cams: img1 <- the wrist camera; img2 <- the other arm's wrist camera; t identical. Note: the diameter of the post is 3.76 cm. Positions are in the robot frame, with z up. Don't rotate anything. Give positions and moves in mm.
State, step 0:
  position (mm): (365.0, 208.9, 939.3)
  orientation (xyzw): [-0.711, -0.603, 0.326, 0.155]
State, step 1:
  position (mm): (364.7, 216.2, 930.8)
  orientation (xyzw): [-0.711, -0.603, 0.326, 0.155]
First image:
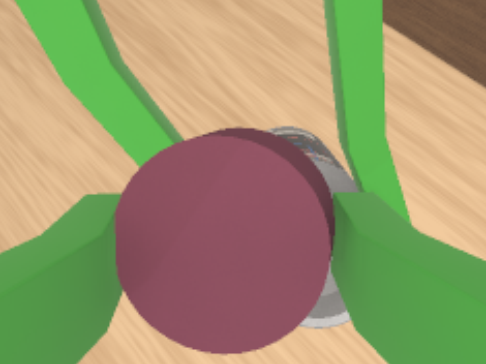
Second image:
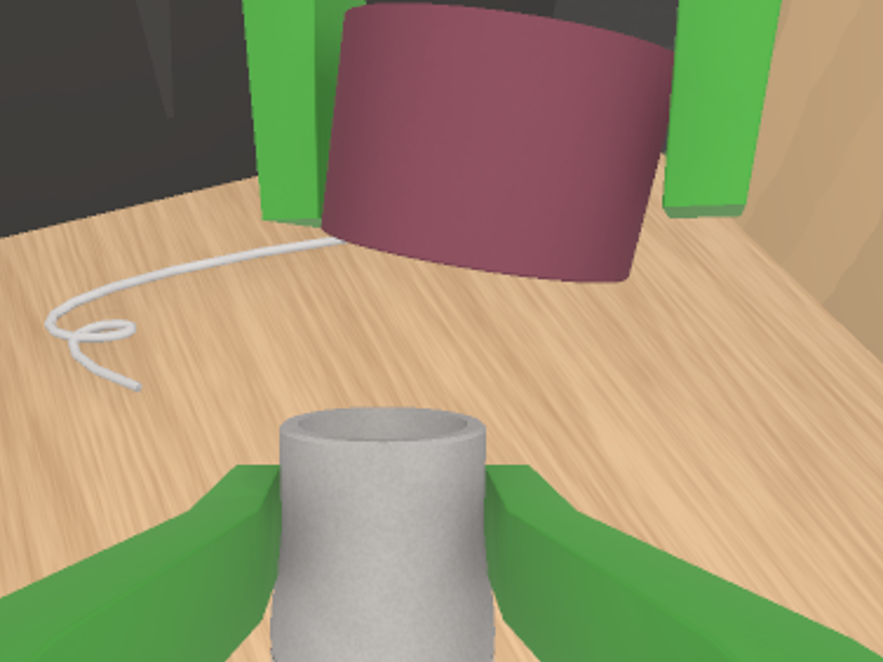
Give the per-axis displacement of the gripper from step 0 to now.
(-0.3, 7.3, -8.5)
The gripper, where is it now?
(364.7, 216.2, 930.8)
